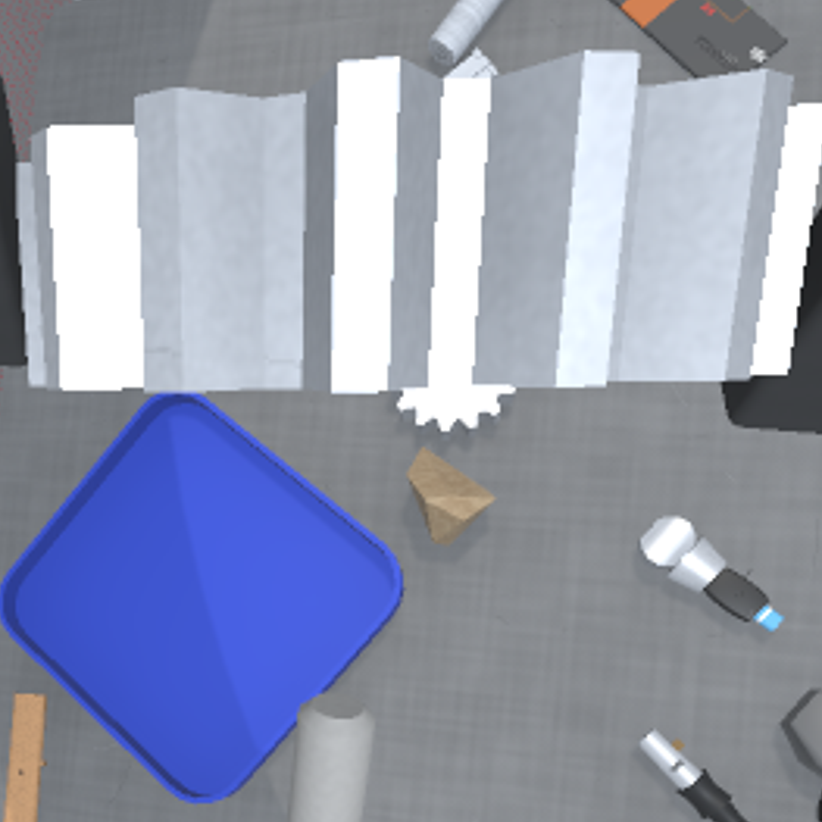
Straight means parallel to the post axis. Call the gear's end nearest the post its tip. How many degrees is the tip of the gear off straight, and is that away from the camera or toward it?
9°, toward the camera
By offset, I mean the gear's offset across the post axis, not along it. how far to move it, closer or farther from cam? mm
closer, 4.8 mm
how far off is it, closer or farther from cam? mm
farther, 4.8 mm
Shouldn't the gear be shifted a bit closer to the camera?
Yes
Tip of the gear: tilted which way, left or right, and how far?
5° to the right
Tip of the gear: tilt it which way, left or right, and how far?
5° to the left
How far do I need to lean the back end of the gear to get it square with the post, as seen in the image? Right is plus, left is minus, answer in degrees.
5°
